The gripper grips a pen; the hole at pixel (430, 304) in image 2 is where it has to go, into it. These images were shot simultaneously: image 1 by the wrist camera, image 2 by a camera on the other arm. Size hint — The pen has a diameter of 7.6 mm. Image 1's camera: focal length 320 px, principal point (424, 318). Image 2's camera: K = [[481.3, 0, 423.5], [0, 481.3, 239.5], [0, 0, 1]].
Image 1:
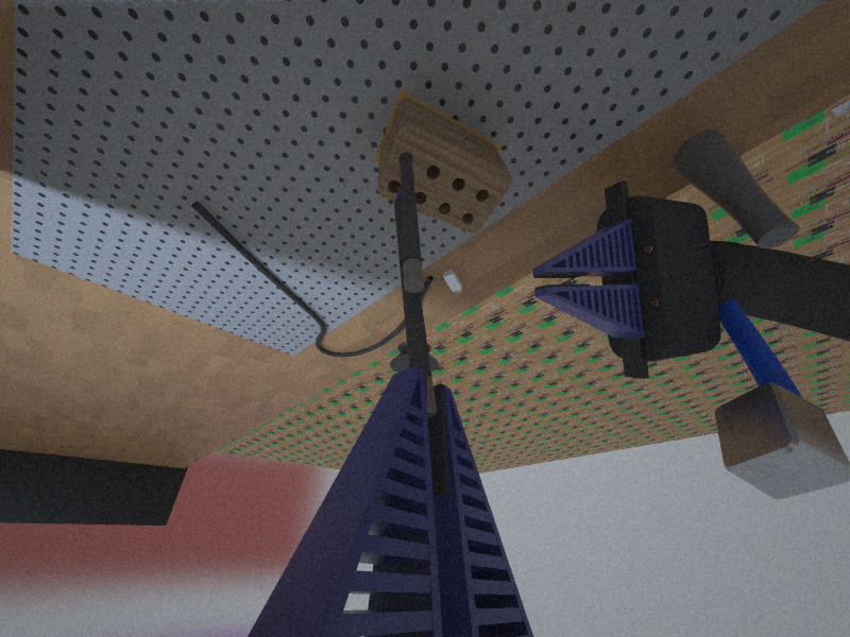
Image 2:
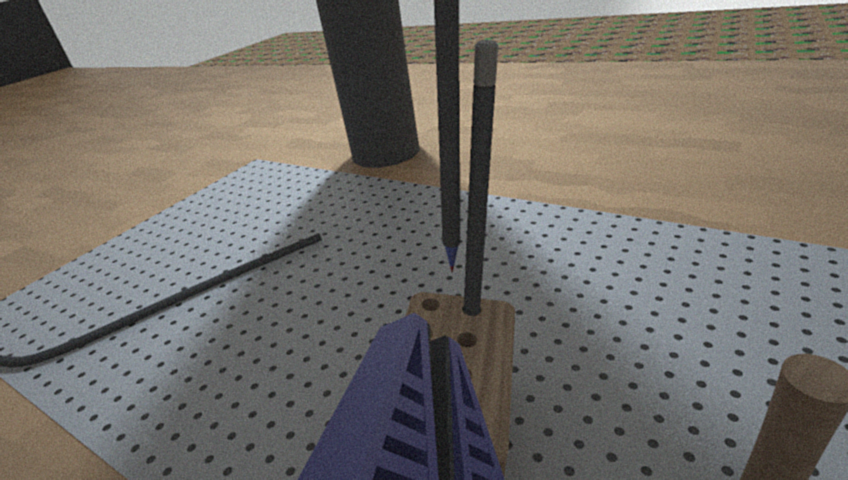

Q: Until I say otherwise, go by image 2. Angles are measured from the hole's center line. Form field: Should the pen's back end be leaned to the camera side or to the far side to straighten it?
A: The back end should be leaned 3° to the far side.
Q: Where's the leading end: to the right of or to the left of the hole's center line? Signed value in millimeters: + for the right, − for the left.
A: +9.4
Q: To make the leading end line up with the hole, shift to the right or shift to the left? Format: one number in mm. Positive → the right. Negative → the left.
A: -9.4
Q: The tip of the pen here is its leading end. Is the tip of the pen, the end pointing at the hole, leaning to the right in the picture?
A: Yes
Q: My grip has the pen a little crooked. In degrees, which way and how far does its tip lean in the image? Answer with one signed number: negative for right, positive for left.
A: -2°
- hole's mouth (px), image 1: (394, 187)
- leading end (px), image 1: (398, 188)
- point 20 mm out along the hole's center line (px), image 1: (394, 202)
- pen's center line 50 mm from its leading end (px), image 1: (405, 241)
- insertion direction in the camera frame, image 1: [-0.07, -0.75, 0.66]
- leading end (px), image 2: (452, 272)
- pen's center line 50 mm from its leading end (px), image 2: (449, 170)
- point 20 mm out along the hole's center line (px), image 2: (430, 270)
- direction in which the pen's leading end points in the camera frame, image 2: [0.05, 0.79, 0.61]
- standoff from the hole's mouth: 19.4 mm
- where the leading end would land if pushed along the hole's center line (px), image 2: (451, 305)
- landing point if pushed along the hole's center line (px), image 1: (398, 173)
